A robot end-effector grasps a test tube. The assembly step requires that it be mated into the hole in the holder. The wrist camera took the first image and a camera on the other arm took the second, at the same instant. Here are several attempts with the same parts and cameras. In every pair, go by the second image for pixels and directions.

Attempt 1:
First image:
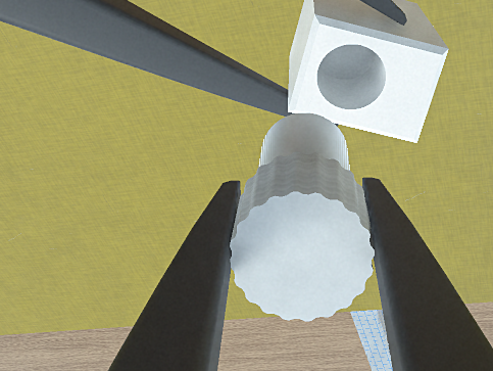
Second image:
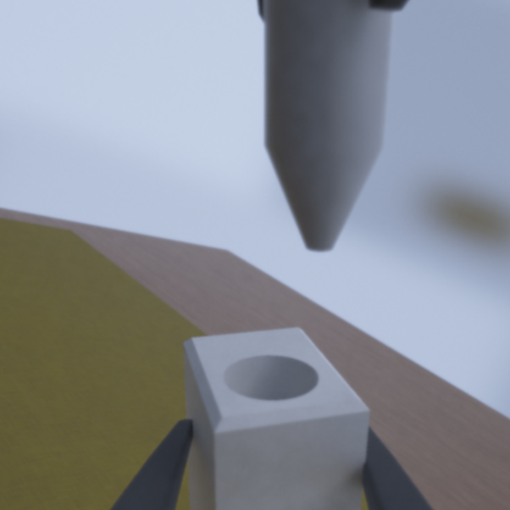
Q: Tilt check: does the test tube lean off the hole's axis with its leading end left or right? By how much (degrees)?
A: 1 degree right

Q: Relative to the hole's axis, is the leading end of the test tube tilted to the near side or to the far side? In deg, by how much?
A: 2 degrees to the far side

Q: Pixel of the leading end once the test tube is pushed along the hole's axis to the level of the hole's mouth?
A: [311, 404]

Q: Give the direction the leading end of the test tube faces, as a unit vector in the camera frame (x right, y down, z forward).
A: [0.00, 0.92, 0.39]

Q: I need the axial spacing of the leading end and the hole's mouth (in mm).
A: 29.3

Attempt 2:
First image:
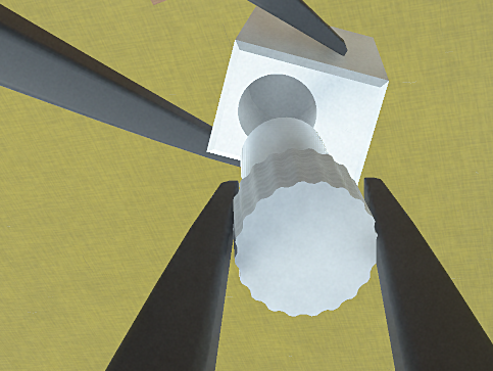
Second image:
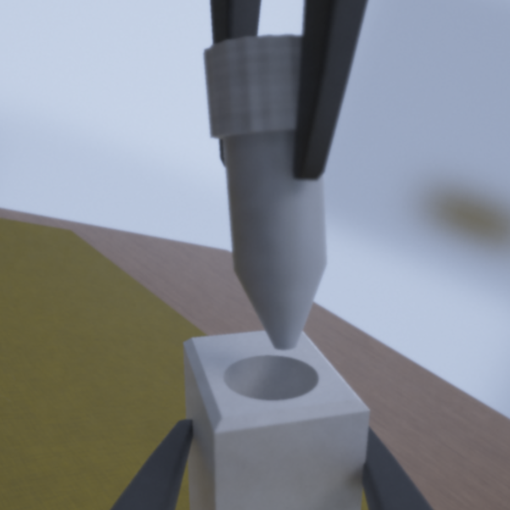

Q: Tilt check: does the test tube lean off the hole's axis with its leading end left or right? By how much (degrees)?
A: 5 degrees right

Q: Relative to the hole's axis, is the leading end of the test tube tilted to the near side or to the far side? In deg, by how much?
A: 7 degrees to the near side

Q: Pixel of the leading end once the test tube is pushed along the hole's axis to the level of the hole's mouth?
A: [284, 372]

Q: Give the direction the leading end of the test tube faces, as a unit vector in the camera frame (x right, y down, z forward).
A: [0.06, 0.97, 0.23]

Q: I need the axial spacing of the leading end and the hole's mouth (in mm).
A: 5.6

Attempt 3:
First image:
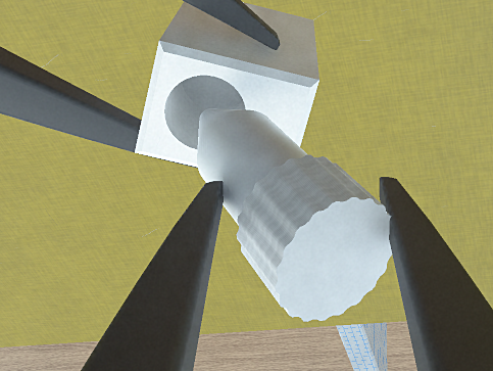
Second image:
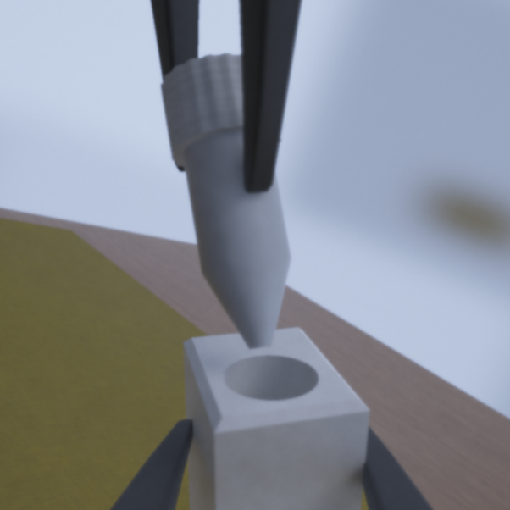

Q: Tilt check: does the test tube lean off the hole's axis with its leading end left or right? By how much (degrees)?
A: 11 degrees right

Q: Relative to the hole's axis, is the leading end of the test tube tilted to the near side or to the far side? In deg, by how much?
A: 27 degrees to the near side

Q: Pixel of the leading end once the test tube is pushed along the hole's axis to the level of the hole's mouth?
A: [260, 374]

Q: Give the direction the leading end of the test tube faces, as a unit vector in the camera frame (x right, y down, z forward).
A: [0.17, 0.98, -0.10]

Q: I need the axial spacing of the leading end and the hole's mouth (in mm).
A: 5.9

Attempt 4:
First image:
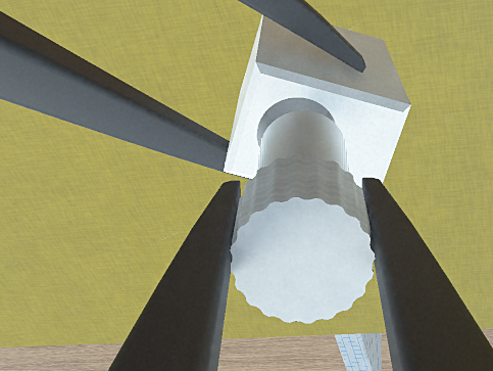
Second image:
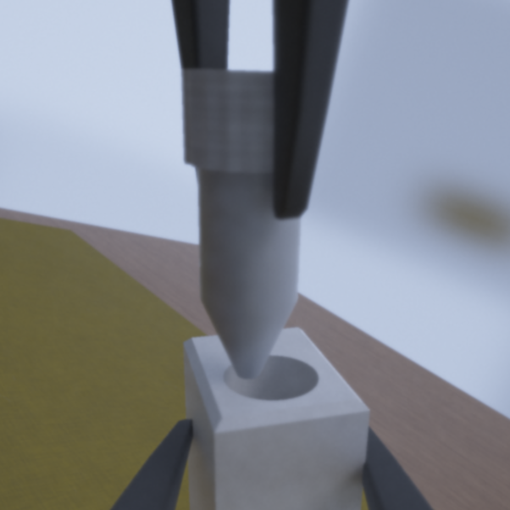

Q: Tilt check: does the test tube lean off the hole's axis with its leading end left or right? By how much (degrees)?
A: 0 degrees

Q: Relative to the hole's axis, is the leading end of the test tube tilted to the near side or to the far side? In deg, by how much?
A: 1 degree to the far side

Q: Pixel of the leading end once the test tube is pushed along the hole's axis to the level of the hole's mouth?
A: [248, 378]

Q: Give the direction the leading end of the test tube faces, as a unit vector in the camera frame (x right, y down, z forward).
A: [-0.03, 0.93, 0.37]

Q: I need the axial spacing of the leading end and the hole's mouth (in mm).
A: 1.1

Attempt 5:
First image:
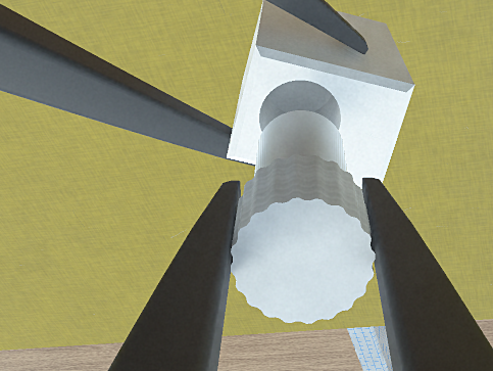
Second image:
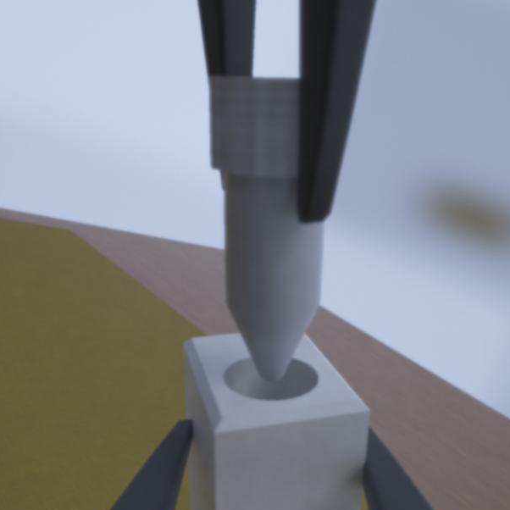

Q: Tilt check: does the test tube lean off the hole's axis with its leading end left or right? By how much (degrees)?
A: 0 degrees

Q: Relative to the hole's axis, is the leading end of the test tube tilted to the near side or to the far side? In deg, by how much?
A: 0 degrees

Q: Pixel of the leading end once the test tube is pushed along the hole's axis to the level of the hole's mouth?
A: [271, 376]

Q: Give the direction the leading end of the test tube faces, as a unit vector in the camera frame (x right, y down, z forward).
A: [-0.02, 0.93, 0.35]

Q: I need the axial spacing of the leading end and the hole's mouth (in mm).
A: 0.2
